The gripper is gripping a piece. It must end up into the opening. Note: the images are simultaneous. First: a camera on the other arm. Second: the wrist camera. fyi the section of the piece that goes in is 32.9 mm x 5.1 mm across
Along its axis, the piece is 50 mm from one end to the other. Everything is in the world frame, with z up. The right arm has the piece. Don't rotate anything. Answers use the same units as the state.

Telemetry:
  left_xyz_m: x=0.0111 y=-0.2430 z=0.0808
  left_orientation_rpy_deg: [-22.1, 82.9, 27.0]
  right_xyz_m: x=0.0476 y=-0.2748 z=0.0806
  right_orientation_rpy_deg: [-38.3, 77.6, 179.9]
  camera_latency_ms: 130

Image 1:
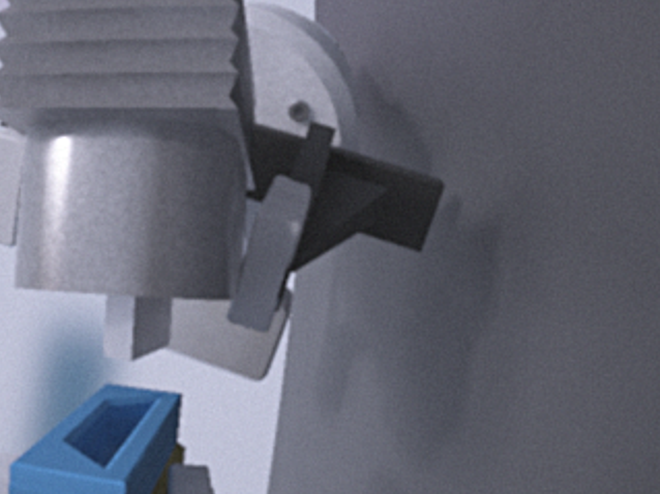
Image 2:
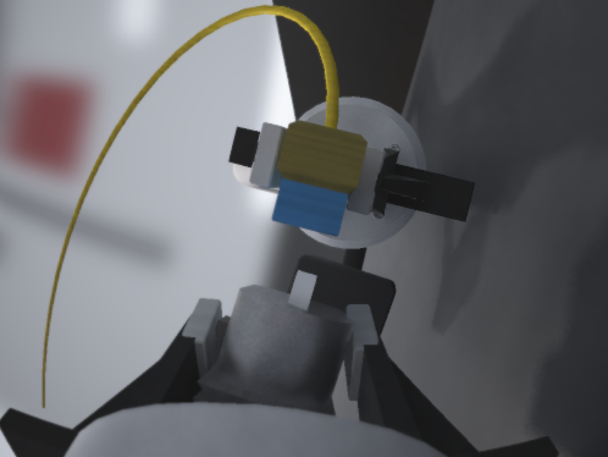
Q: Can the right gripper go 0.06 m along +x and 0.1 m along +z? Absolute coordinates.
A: x=0.1076 y=-0.2748 z=0.1806
